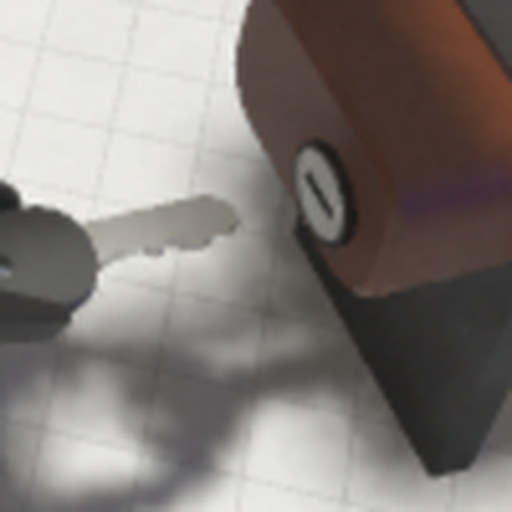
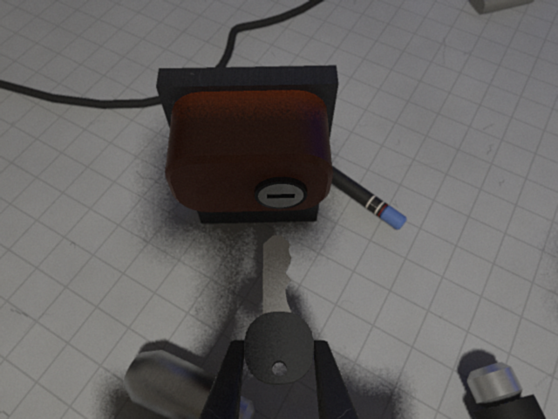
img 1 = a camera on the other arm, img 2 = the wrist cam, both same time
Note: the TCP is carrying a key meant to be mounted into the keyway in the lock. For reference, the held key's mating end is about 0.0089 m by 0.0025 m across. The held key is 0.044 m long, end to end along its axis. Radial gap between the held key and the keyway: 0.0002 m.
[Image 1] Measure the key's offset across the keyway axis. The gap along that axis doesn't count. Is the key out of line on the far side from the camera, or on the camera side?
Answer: On the far side from the camera, 2.8 mm.
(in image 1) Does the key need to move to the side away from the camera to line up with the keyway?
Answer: No
